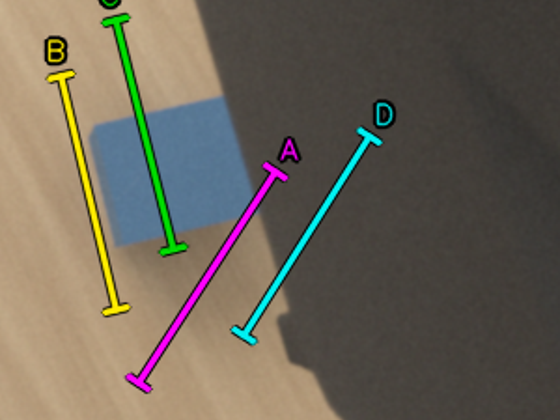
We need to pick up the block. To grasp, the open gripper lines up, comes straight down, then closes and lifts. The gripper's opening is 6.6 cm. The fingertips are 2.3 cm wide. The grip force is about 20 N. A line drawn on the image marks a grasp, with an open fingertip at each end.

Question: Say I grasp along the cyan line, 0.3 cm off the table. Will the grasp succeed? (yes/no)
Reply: no
